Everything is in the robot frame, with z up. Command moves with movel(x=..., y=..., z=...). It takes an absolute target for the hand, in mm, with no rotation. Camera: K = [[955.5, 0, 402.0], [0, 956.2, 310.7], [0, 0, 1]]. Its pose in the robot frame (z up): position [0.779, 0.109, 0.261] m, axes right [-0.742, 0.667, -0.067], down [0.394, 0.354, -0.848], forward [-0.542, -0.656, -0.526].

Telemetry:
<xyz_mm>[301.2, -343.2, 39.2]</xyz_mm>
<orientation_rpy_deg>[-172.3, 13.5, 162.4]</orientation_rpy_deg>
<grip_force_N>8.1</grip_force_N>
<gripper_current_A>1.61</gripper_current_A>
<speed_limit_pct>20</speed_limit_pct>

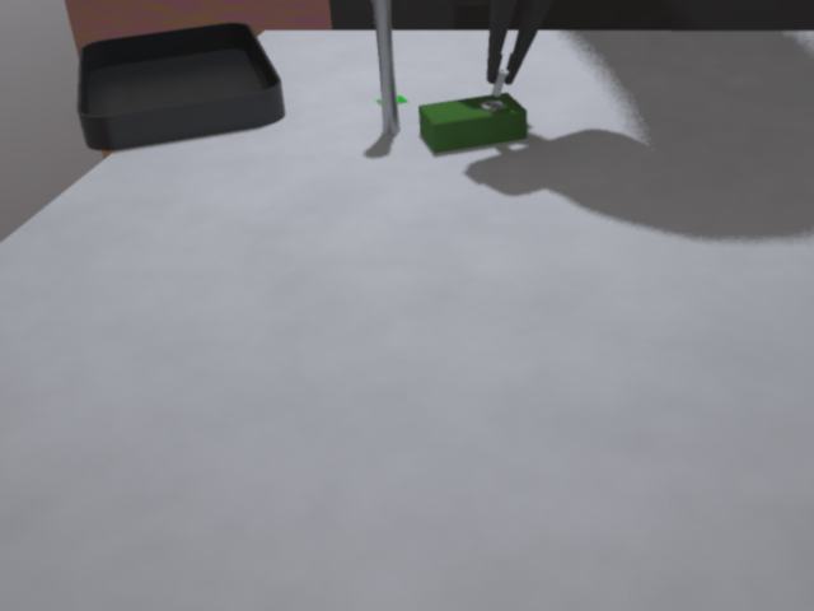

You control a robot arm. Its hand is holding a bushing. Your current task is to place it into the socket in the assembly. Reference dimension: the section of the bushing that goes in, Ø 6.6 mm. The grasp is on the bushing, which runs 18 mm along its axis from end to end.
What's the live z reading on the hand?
39.2
